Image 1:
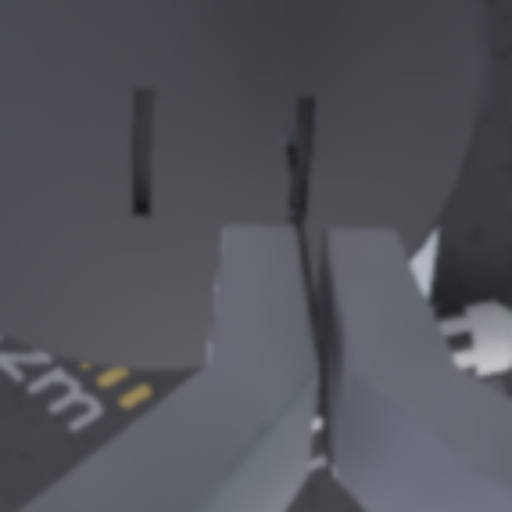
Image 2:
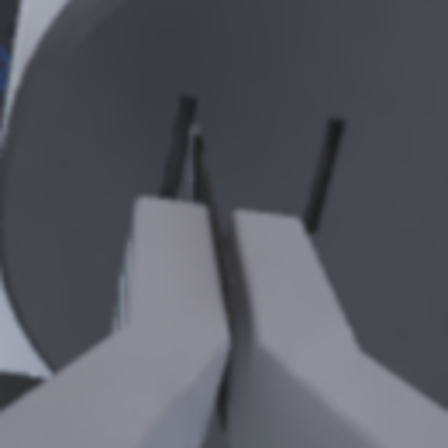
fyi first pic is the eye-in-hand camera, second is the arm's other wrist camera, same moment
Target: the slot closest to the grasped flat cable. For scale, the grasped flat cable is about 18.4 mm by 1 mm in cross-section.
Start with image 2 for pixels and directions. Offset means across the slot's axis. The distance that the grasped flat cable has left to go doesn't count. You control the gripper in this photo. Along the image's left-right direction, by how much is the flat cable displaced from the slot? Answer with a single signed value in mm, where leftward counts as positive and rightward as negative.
-1.7 mm

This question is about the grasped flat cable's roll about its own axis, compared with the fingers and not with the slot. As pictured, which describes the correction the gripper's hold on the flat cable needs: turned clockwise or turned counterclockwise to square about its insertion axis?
It needs to be turned clockwise.

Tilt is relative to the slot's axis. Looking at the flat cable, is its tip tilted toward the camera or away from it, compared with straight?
away

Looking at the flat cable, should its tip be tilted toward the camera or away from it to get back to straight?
toward

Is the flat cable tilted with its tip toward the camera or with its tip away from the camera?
It's tilted 2° with its tip away from the camera.

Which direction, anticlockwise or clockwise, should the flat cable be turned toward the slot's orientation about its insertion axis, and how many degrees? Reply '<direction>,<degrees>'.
clockwise,9

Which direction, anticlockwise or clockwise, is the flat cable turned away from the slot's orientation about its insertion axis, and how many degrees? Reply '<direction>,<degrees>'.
anticlockwise,9
